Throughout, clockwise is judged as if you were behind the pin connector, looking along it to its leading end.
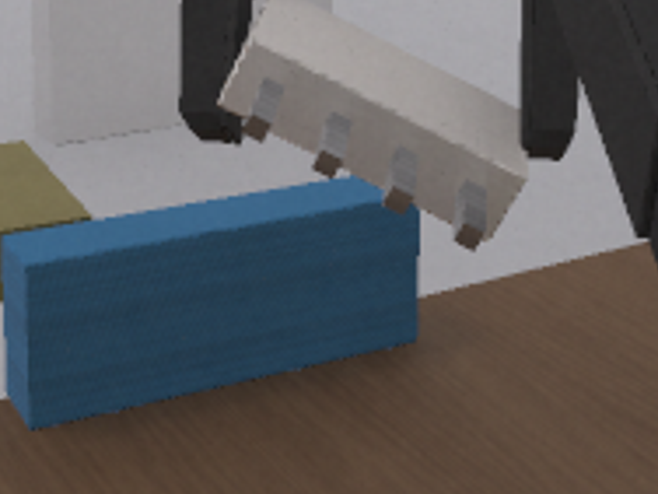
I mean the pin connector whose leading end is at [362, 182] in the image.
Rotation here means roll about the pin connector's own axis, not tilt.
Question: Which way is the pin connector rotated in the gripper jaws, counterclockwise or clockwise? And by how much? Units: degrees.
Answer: Counterclockwise, 26°
